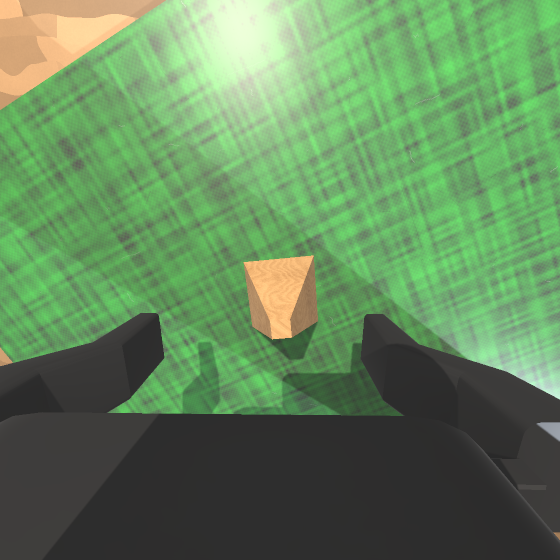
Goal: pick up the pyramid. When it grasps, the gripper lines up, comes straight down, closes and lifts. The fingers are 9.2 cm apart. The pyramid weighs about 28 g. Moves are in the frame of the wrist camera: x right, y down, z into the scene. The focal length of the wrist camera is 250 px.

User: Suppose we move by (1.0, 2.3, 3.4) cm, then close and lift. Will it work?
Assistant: No.

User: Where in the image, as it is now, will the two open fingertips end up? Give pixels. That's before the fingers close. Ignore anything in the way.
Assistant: (205, 362) and (361, 363)

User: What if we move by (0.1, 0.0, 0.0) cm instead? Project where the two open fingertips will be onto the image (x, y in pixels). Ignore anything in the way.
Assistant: (164, 337) and (365, 338)

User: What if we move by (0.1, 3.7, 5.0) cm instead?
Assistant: (198, 375) and (338, 376)

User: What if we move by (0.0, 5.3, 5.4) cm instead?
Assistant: (199, 396) and (335, 397)

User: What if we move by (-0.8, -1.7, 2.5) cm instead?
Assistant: (168, 296) and (333, 296)

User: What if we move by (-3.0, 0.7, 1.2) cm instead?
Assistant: (113, 345) and (294, 346)

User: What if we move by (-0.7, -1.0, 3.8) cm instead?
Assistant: (180, 307) and (331, 307)

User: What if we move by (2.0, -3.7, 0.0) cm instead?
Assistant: (204, 256) and (405, 256)
